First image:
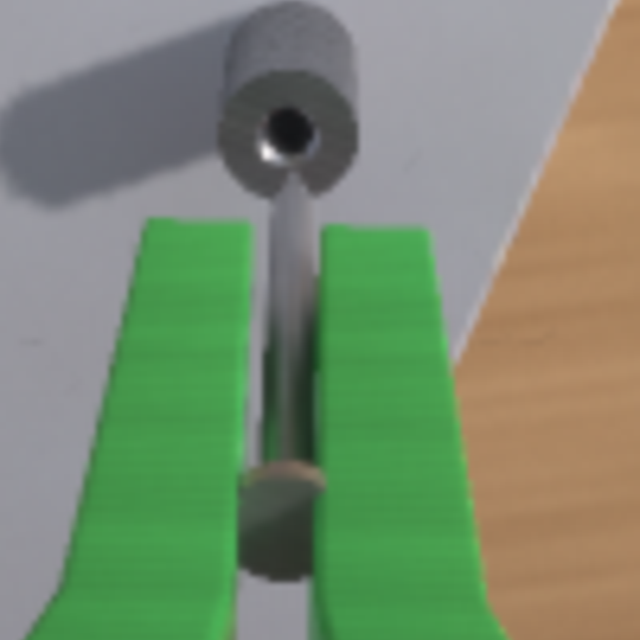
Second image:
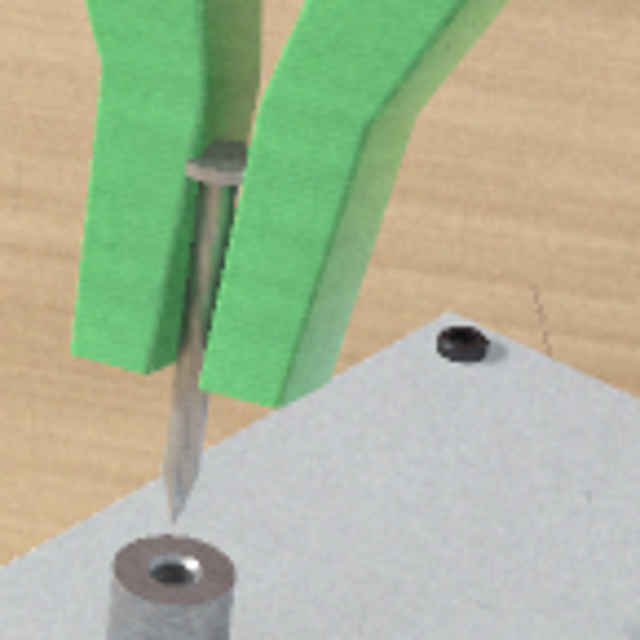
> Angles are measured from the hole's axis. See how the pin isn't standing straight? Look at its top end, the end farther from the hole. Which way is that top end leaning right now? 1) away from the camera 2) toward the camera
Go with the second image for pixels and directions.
1

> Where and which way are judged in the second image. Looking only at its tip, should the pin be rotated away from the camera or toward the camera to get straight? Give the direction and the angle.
Away from the camera, 6°

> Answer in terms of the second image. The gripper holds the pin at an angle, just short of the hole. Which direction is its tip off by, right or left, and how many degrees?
Left, 2 degrees

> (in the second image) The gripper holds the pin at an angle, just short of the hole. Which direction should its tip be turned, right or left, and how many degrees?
Right, 2 degrees

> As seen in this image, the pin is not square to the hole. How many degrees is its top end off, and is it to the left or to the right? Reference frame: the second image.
2 degrees, to the right
